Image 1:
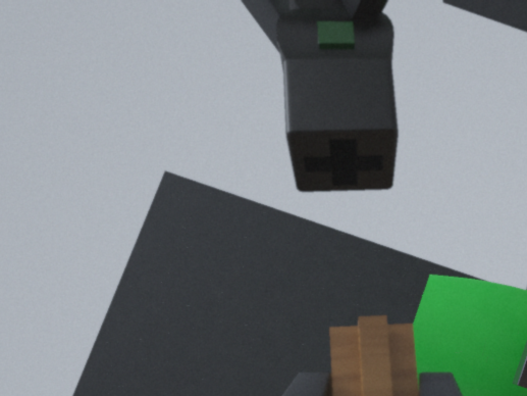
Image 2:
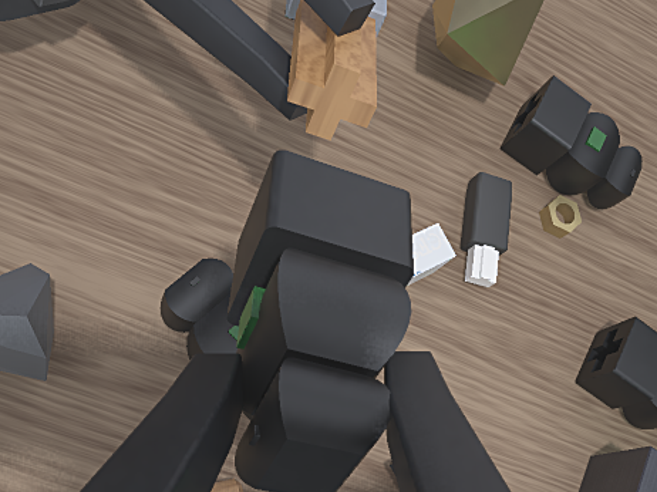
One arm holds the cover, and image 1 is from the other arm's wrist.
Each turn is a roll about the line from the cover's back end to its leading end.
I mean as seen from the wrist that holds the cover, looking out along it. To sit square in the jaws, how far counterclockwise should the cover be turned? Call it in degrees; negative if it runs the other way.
23
